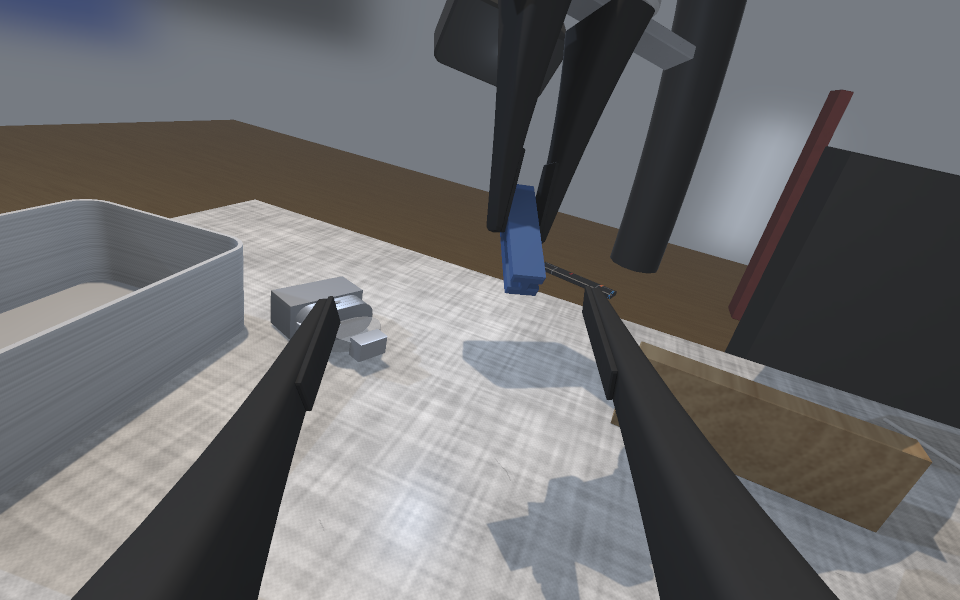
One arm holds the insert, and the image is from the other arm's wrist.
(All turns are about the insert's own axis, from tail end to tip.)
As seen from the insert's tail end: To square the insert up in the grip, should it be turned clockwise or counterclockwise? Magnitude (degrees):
counterclockwise, 16°
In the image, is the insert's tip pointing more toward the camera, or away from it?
toward
